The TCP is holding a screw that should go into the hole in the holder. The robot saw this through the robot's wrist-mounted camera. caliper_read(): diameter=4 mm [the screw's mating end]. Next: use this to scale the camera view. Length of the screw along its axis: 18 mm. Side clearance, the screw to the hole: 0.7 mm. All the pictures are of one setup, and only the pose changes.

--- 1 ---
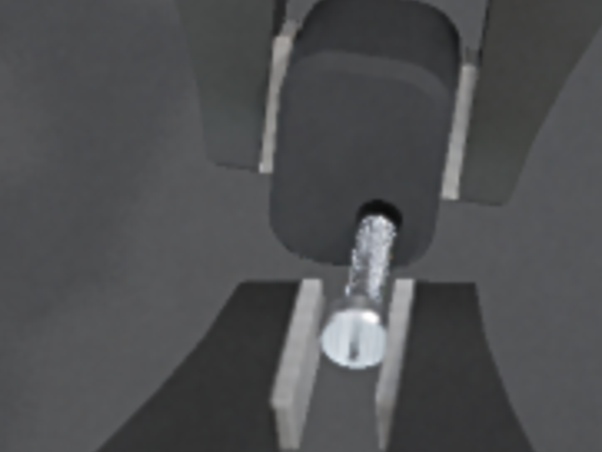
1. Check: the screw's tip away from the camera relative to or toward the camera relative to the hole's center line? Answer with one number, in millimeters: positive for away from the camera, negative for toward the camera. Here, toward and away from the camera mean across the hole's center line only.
0.0
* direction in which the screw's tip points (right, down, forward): [0.00, -0.50, 0.87]
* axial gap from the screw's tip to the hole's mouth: 2.0 mm

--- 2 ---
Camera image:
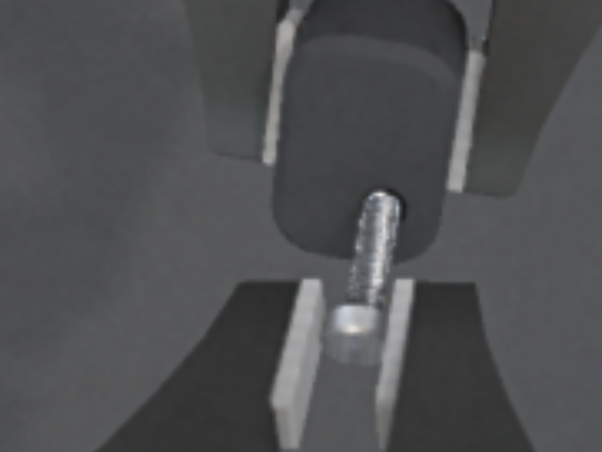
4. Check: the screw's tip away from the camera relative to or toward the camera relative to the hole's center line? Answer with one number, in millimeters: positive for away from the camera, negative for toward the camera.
-1.2
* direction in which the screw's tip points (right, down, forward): [0.06, -0.73, 0.68]
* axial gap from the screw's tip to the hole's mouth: 0.7 mm

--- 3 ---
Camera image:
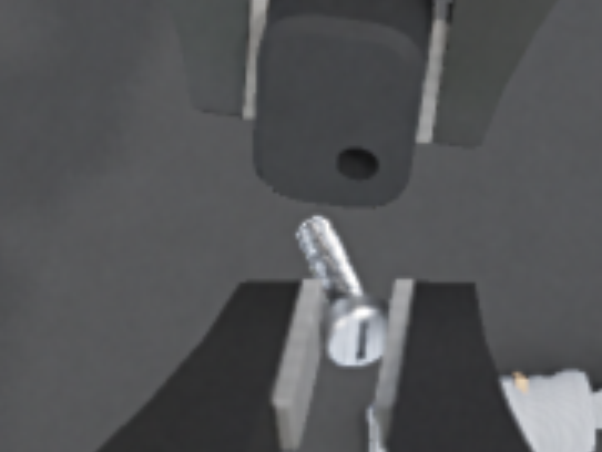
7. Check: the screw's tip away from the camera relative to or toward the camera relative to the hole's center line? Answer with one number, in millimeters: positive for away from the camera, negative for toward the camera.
-0.5
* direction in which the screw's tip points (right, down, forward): [-0.41, -0.50, 0.77]
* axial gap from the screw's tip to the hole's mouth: 12.4 mm

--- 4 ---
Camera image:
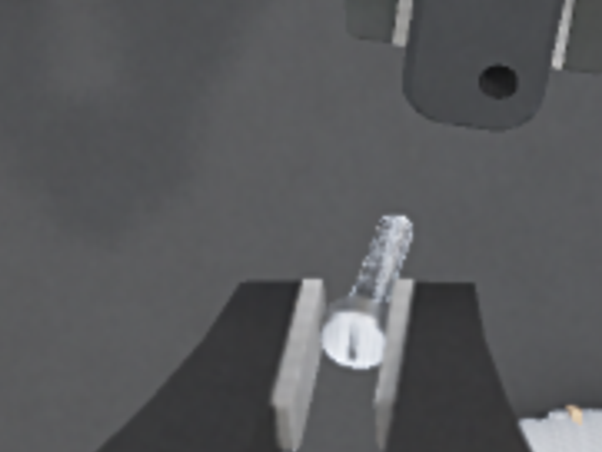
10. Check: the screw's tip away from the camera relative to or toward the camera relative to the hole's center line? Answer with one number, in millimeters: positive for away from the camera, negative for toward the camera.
2.3
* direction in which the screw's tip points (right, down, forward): [0.13, -0.52, 0.85]
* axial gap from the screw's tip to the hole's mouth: 28.6 mm

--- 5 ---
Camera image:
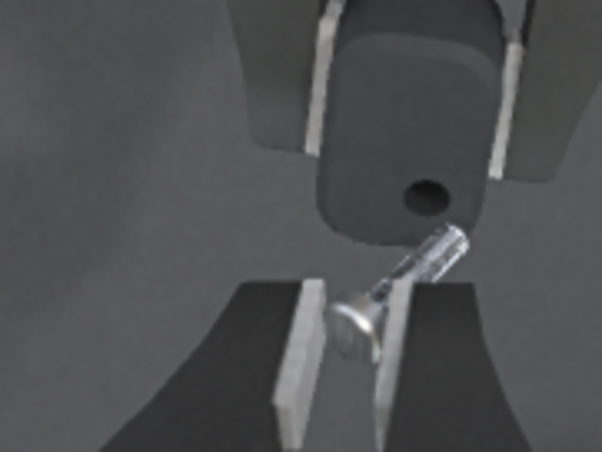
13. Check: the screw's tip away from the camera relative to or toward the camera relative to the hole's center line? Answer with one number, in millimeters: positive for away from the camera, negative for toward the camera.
1.3
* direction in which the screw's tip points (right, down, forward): [0.53, -0.44, 0.72]
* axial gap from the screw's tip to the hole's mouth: 5.2 mm

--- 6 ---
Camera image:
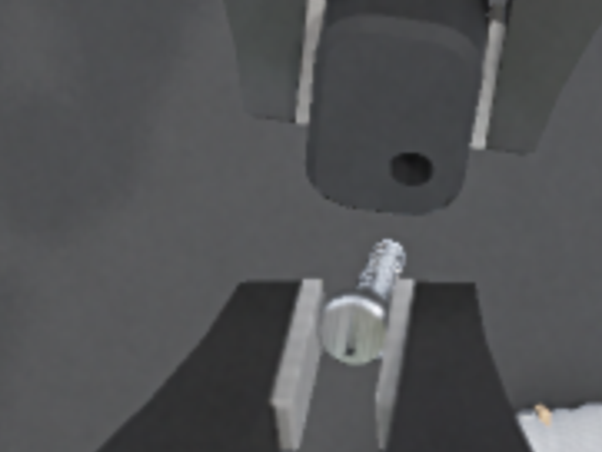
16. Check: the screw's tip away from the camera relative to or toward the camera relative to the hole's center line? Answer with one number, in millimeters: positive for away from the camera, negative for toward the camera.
3.9
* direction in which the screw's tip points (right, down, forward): [0.08, -0.27, 0.96]
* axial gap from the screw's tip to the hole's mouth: 10.9 mm

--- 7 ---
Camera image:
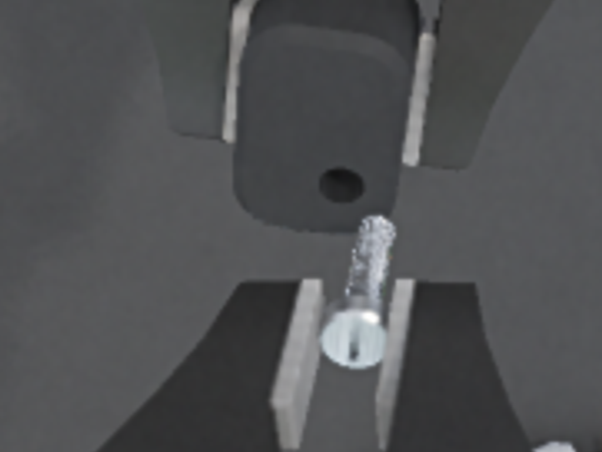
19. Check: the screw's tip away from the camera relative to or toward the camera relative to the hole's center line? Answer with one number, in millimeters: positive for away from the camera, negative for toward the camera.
0.5
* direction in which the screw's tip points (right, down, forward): [0.00, -0.50, 0.87]
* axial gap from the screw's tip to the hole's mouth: 6.1 mm

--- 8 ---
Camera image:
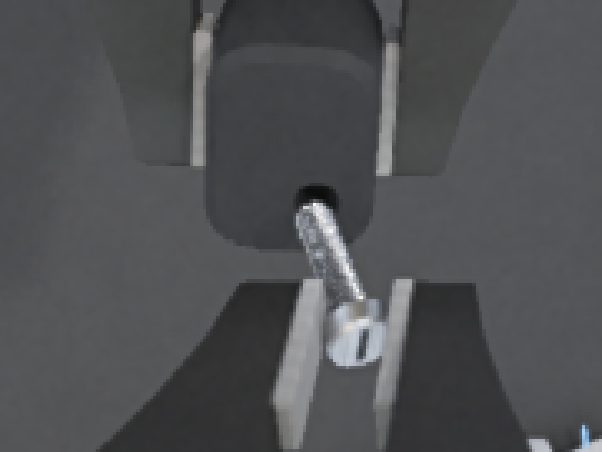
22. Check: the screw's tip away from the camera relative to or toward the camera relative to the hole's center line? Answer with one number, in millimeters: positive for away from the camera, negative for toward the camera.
-2.3
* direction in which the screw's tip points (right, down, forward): [-0.41, -0.63, 0.66]
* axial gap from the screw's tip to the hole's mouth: 5.0 mm
